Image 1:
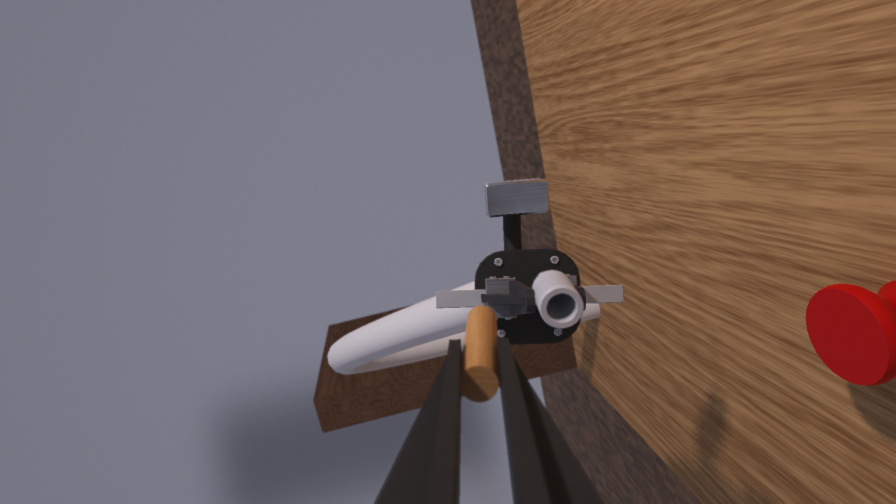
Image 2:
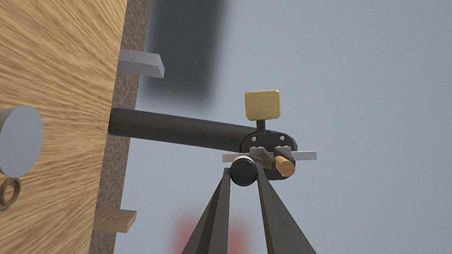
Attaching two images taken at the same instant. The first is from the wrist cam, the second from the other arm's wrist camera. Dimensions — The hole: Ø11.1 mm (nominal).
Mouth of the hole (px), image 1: (561, 308)
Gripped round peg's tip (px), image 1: (481, 319)
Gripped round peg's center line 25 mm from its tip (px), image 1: (480, 344)
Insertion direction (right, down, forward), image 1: [0.05, -0.22, 0.97]
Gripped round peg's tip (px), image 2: (287, 168)
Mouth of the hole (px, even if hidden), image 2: (243, 167)
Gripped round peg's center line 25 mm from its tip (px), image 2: (283, 165)
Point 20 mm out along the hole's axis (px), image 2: (242, 165)
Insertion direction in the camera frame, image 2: [-0.07, -0.05, -1.00]
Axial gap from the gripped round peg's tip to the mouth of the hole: 5 mm
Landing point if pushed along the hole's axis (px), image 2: (288, 169)
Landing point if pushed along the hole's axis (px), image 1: (481, 315)
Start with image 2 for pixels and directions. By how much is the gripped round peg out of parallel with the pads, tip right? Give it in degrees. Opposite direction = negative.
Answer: -2
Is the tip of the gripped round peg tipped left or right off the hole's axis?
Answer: Left
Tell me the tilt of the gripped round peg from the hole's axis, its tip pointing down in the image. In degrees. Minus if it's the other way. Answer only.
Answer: 1
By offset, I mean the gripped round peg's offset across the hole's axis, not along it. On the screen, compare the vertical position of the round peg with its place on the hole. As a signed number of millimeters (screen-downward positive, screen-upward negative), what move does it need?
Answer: -1 mm
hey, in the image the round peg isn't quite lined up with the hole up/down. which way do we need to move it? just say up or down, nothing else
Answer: up
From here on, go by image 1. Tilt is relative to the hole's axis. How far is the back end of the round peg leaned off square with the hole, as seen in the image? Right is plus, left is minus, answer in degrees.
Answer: -2°
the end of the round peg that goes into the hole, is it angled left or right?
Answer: right
